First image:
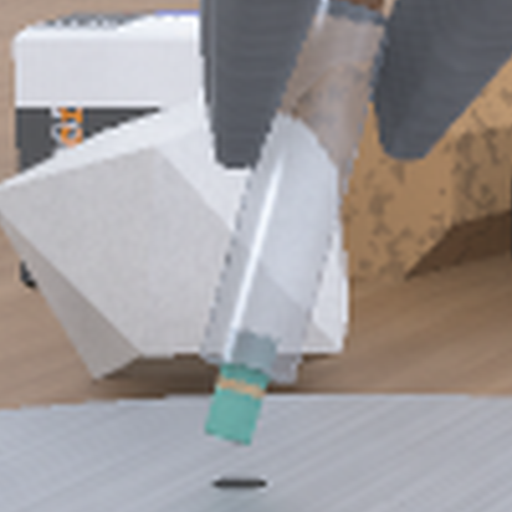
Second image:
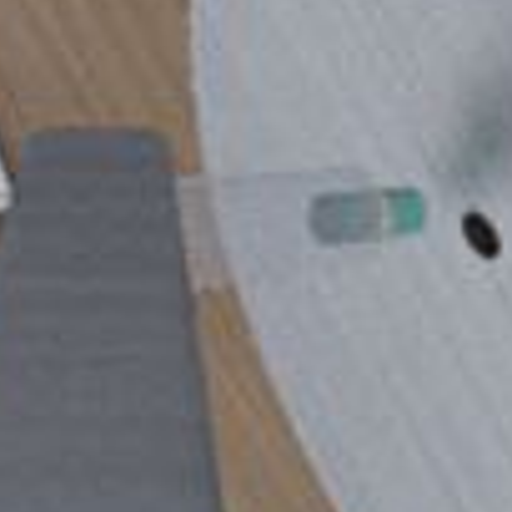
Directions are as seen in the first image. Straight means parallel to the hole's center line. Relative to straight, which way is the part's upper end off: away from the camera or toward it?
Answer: Its upper end is off away from the camera.
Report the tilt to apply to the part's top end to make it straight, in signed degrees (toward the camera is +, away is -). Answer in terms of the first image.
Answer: +15°
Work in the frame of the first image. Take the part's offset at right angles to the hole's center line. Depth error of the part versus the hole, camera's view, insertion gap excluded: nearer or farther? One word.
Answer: farther
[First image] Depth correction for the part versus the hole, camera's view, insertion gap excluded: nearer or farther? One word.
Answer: nearer
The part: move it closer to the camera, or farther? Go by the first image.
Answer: Closer
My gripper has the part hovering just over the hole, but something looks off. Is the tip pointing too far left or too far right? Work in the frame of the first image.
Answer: Too far left.
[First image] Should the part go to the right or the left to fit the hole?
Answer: It should go to the right.
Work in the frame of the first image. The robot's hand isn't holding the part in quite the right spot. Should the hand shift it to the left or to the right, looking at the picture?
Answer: It should shift it to the right.
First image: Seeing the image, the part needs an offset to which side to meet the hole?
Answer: The right
